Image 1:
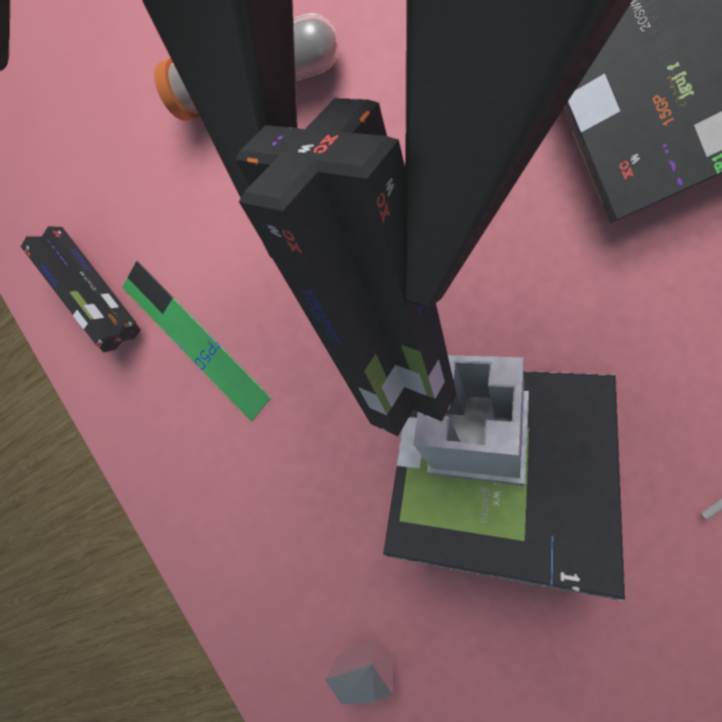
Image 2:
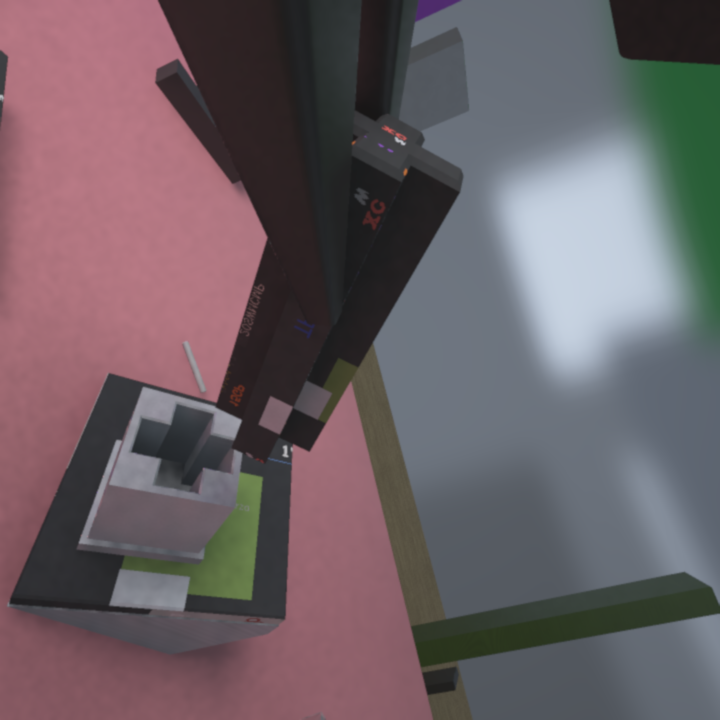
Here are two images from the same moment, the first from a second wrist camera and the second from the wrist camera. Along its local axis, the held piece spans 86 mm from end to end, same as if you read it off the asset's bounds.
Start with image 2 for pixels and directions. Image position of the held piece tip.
(268, 420)

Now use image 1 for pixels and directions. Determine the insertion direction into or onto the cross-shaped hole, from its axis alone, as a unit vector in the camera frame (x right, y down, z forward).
[0.29, 0.44, 0.85]

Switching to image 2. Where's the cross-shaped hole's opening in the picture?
(187, 445)

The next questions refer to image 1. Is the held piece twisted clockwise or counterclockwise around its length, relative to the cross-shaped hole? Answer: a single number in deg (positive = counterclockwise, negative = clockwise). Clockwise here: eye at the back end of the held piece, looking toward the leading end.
-19

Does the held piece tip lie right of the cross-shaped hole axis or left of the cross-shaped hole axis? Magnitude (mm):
18 mm left

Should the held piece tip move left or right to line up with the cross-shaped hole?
right

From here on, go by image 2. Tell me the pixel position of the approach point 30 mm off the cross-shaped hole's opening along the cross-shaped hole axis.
(214, 396)

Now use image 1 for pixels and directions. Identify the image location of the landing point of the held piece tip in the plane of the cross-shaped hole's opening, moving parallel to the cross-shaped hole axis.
(431, 432)

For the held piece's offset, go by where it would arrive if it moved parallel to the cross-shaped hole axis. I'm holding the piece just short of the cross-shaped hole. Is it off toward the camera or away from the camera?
It's off toward the camera.

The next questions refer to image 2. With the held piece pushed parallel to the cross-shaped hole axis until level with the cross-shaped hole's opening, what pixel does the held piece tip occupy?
(221, 486)

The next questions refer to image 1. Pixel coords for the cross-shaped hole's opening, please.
(468, 400)

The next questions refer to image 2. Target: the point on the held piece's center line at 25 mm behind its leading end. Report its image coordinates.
(293, 364)

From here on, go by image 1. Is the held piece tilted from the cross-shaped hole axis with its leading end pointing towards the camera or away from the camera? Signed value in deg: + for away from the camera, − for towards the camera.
-7

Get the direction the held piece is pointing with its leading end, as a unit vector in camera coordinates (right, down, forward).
[0.26, 0.55, 0.79]

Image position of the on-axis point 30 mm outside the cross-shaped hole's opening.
(459, 369)

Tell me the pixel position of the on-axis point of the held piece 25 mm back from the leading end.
(390, 348)

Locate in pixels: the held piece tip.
(408, 393)

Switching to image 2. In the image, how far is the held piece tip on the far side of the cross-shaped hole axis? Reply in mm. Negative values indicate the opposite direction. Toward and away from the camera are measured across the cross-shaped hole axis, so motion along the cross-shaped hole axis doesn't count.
-8

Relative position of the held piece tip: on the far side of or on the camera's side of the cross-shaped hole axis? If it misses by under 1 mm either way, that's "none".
camera's side
